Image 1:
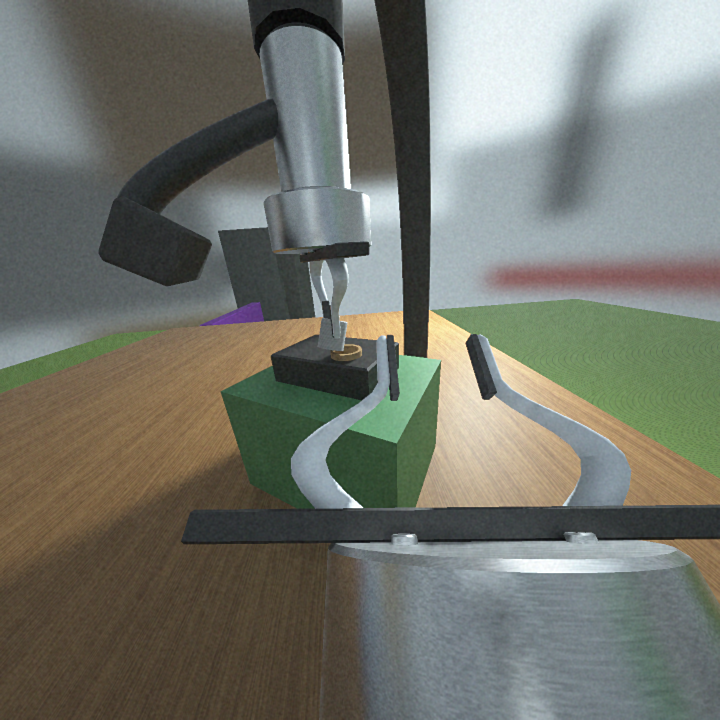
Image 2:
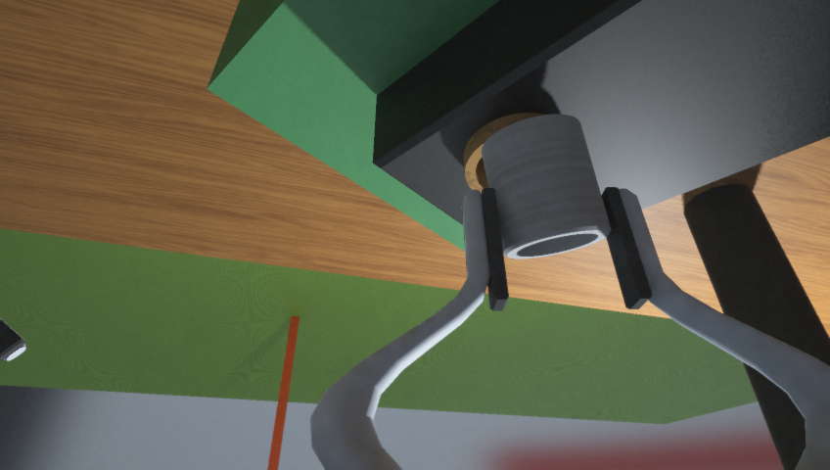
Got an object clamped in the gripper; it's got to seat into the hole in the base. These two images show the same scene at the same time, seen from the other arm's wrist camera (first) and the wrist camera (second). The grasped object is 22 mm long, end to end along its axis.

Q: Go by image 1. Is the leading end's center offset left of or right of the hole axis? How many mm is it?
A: 12.0 mm left
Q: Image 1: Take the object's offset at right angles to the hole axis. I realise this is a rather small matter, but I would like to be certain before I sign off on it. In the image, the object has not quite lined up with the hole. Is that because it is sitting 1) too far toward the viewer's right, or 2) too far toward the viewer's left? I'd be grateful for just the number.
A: 2
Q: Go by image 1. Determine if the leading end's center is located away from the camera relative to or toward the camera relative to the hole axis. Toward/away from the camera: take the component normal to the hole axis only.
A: toward
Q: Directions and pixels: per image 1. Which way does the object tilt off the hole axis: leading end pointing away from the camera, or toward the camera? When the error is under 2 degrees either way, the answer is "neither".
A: toward
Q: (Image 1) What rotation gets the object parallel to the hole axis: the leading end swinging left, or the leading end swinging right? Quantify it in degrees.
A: 15 degrees right
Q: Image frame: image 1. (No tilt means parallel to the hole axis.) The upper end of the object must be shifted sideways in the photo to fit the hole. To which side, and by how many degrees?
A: Left, 15°
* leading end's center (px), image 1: (330,348)
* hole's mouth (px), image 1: (346,349)
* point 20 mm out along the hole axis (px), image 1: (343,324)
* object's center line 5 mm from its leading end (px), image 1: (331,342)
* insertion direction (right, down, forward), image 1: [0.07, 0.92, 0.38]
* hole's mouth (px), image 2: (519,169)
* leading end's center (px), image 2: (530,140)
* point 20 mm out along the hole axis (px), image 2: (532,243)
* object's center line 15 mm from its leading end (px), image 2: (547,210)
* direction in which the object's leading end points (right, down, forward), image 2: [-0.16, -0.95, 0.26]
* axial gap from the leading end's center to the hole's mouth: 3.4 mm
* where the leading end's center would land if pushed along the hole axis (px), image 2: (527,128)
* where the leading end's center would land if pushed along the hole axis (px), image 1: (331,352)
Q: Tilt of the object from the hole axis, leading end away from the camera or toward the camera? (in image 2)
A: toward
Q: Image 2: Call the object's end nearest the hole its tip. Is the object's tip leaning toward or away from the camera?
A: It's leaning toward the camera.
